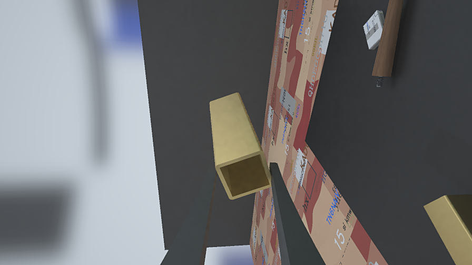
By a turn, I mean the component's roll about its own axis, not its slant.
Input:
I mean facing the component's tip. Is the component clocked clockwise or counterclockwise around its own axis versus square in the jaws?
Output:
clockwise

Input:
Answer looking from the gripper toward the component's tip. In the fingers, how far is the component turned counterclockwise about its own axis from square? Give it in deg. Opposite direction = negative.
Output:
+20

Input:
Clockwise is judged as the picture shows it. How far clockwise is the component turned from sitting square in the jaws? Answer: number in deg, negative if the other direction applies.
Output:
-20

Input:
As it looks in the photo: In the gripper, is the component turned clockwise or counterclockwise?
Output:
counterclockwise
